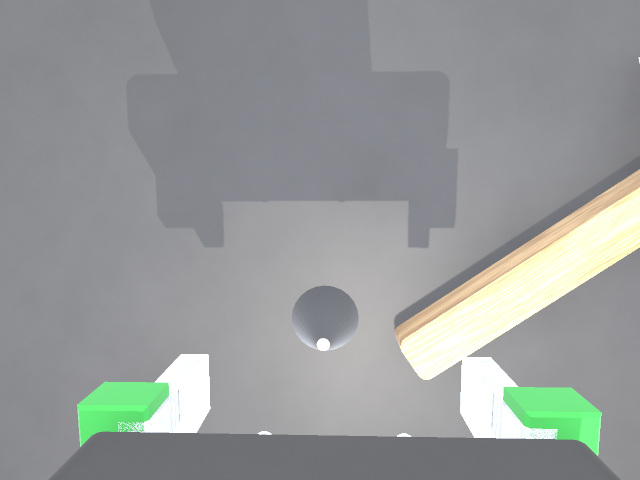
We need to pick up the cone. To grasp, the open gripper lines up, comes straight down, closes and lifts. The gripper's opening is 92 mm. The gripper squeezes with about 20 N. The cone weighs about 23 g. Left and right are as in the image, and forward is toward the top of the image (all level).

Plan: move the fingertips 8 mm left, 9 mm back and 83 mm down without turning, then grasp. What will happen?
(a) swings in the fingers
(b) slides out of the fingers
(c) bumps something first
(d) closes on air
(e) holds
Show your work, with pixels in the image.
Open fingertips: [238, 331] and [402, 332]
Their height above the table: 29 mm
Way in: clear.
The fingers overlap it by 17 mm from their tips.
Width at the pads: 19 mm
Once gripped, the pads press on it about 20° from head-on.
Weight: about 23 g
Center of mass: [324, 325], 0 mm horizontally from the middle of where it's gripped
The pads can hold that.
Answer: e

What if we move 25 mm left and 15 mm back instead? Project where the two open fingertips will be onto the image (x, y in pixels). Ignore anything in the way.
[145, 420] and [391, 424]

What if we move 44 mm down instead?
[236, 340] and [432, 342]

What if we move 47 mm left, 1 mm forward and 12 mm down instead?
[103, 363] and [332, 366]

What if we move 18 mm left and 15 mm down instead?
[177, 364] and [405, 366]

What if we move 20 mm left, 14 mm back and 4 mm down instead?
[162, 412] and [402, 415]

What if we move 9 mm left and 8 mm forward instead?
[185, 359] and [437, 362]

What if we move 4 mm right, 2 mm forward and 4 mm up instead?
[216, 380] and [474, 383]
